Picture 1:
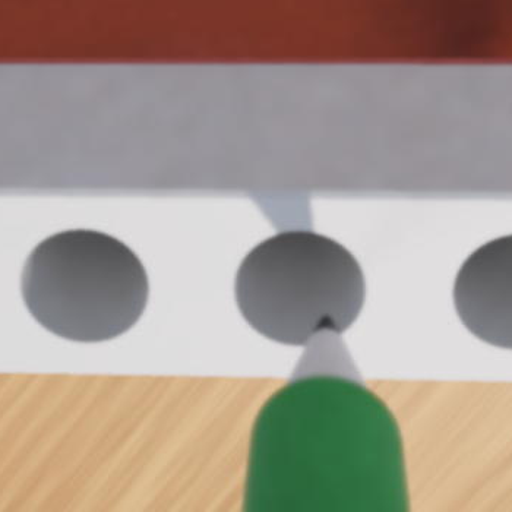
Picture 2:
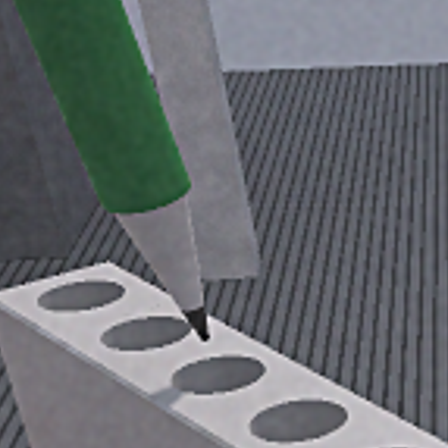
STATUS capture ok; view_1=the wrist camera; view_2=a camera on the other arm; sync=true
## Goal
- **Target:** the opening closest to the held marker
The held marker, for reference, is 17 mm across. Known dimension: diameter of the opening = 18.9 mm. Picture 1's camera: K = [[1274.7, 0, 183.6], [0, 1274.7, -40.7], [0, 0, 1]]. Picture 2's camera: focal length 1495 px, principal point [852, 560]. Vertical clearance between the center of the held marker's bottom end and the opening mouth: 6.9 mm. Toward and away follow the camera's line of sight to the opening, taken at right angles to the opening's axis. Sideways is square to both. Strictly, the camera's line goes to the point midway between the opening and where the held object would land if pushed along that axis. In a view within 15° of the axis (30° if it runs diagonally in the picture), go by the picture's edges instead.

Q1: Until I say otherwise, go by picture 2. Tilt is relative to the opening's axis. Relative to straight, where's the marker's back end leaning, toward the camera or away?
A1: It's leaning toward the camera.

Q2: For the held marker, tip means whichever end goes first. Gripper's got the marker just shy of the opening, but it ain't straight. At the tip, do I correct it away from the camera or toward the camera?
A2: Toward

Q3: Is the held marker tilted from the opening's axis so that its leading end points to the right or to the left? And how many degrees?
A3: Right, 8 degrees

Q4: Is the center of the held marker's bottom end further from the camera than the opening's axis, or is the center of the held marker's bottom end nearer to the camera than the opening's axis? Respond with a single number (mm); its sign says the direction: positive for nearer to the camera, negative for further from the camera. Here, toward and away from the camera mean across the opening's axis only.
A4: -3.4

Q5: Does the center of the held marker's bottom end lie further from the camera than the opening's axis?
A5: Yes
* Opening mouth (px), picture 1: [299, 289]
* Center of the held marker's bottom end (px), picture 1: [326, 321]
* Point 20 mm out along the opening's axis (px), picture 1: [303, 375]
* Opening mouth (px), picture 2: [218, 374]
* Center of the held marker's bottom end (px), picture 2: [205, 339]
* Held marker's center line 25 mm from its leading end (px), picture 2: [162, 232]
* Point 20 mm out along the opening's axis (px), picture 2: [198, 285]
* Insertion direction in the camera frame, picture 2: [-0.02, 0.84, 0.54]
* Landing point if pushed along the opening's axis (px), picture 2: [212, 368]
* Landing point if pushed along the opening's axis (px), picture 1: [324, 293]

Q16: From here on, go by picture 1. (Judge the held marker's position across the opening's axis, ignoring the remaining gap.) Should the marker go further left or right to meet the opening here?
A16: left

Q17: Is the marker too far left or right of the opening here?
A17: right
